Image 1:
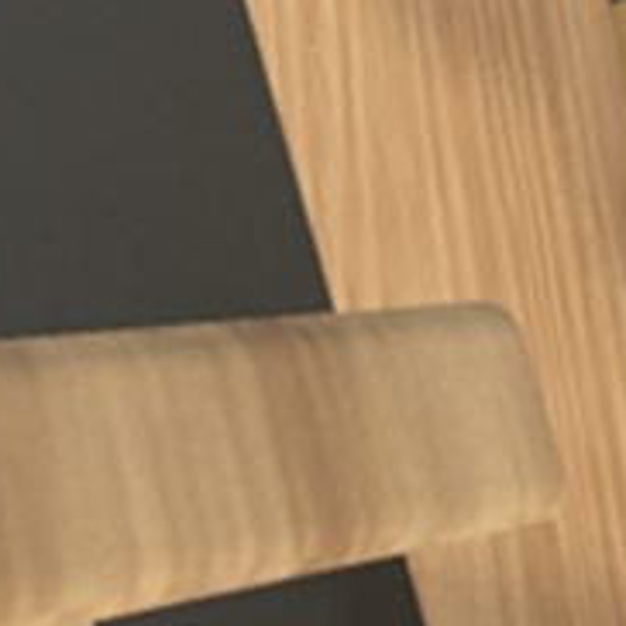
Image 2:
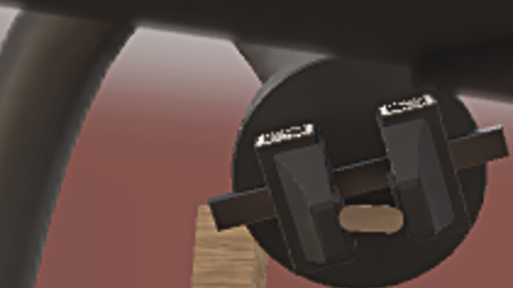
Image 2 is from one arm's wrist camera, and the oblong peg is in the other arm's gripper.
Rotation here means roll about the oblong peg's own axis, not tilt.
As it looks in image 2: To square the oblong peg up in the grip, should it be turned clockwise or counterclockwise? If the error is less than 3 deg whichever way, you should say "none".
Counterclockwise
